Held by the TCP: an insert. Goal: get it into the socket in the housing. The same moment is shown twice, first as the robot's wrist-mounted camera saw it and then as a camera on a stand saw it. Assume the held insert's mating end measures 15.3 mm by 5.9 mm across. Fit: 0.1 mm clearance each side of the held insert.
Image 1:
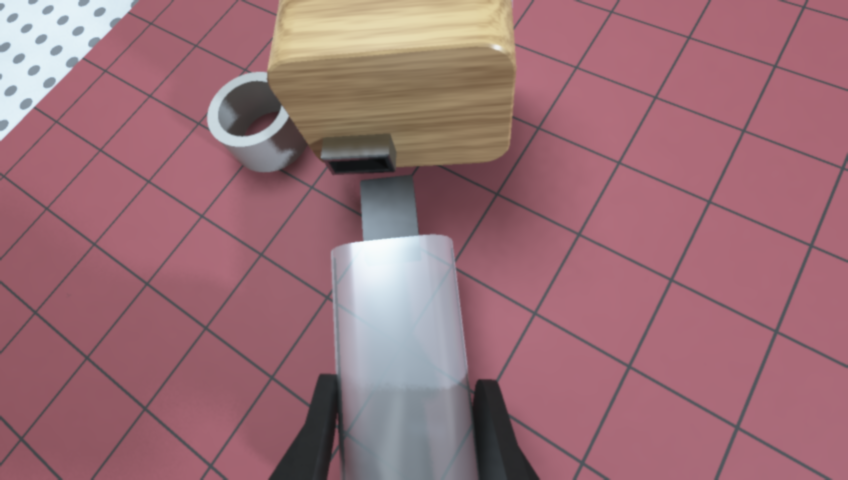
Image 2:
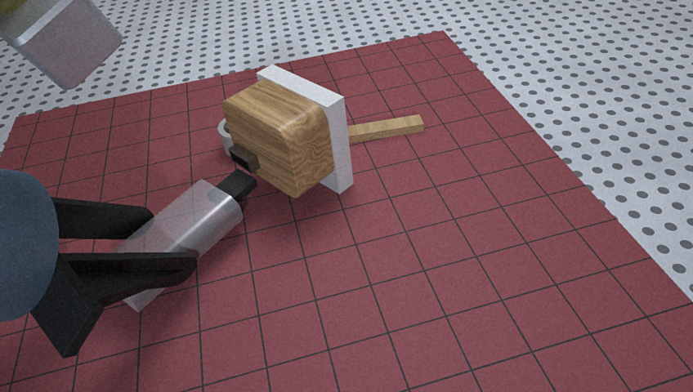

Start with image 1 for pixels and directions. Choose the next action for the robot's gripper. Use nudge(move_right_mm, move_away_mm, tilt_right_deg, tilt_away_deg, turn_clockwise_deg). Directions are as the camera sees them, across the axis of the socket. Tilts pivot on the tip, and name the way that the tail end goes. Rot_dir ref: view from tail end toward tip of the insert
nudge(-8.3, -5.9, -7, -1, -4)
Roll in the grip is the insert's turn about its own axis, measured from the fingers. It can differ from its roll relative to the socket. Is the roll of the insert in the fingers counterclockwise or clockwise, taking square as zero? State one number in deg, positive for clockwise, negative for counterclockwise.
-8
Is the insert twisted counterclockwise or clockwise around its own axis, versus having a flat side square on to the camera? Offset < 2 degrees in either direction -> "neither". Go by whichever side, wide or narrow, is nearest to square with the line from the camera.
counterclockwise
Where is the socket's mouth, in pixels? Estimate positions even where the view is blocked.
[359, 166]
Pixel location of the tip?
[387, 181]
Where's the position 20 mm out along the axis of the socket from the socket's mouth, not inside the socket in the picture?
[354, 232]
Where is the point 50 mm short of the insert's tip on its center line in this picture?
[401, 355]
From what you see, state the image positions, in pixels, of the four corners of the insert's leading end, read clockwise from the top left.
[361, 180], [411, 174], [412, 182], [364, 188]
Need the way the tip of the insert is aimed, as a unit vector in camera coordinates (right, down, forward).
[-0.10, -0.94, 0.32]
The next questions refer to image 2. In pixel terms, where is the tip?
[247, 176]
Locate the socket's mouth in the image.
[239, 161]
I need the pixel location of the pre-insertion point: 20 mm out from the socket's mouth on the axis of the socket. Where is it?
[211, 179]
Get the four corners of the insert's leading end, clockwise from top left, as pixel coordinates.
[238, 168], [255, 178], [257, 185], [240, 175]
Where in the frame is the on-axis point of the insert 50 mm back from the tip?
[181, 232]
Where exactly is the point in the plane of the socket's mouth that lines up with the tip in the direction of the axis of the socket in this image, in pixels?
[249, 175]
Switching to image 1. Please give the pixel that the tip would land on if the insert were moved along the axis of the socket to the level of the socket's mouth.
[387, 178]
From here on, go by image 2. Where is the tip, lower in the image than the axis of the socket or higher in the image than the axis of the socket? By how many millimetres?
lower, 10.2 mm
